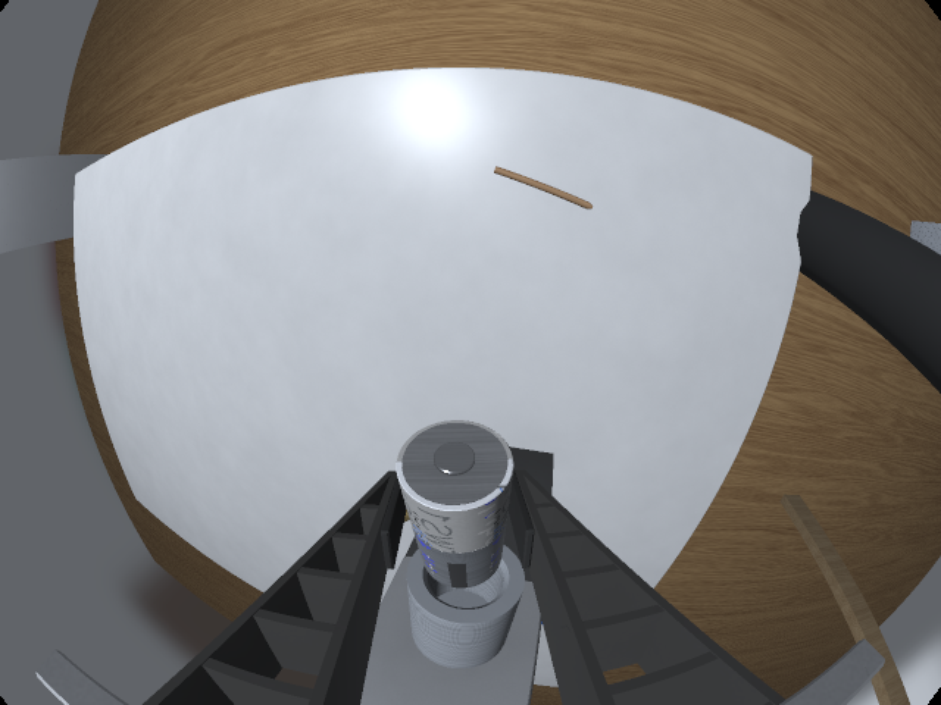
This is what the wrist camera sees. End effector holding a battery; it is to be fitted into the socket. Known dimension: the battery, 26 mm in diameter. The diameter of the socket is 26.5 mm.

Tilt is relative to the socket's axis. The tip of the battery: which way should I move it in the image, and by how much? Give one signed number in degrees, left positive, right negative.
4°

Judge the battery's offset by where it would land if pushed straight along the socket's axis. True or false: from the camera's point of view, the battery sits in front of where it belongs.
False

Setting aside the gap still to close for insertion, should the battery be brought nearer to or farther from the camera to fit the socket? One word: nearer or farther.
nearer

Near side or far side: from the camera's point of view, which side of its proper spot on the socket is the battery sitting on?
Far side

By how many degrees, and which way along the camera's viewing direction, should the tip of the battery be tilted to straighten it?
15° toward the camera

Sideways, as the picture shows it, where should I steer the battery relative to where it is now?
Further right

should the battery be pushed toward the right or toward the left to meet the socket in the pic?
toward the right
